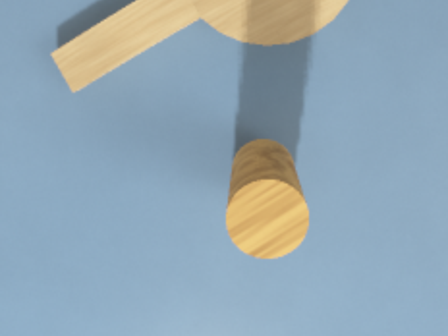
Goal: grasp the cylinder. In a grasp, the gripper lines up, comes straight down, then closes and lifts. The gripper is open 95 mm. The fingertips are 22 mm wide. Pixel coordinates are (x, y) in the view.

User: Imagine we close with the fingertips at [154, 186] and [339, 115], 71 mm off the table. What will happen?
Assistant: It slips out as the fingers close.
